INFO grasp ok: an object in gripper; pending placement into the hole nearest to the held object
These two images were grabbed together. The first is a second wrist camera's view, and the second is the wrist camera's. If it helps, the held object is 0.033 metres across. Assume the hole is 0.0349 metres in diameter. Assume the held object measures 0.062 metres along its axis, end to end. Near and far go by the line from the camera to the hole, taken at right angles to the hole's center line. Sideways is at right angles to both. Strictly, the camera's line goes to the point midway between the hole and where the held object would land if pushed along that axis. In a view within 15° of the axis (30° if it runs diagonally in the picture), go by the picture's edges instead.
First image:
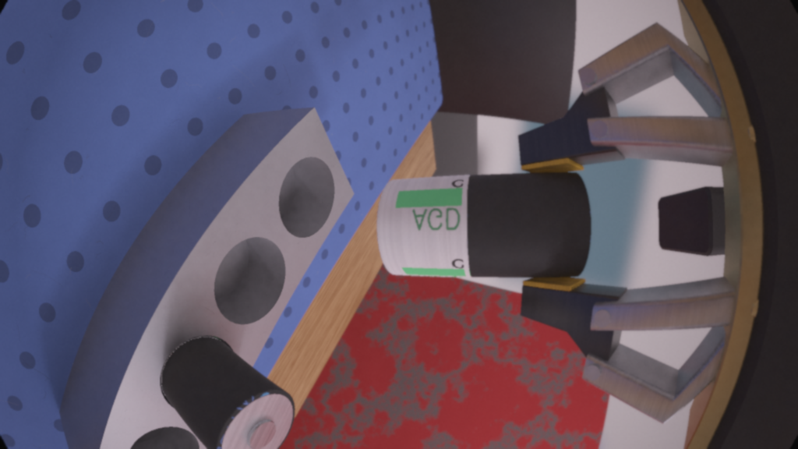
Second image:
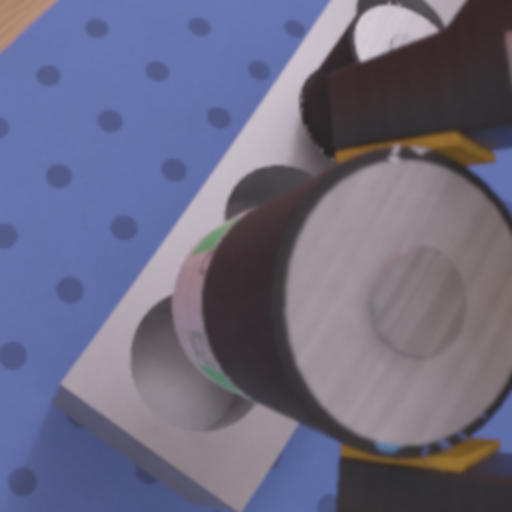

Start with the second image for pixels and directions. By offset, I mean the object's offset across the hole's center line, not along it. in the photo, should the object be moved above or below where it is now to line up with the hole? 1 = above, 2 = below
2
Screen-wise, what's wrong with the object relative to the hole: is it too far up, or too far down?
It's too far up on the screen.
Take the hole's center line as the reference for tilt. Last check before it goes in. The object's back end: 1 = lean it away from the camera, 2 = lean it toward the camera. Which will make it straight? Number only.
1
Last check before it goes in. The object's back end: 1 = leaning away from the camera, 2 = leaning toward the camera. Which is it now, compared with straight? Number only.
2
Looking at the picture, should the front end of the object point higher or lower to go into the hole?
lower
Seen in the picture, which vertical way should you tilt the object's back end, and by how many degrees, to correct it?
Up, 9°
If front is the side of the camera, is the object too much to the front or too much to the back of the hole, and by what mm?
Too much to the back, 2 mm.
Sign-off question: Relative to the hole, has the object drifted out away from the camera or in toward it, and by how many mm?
Out away from the camera, 2 mm
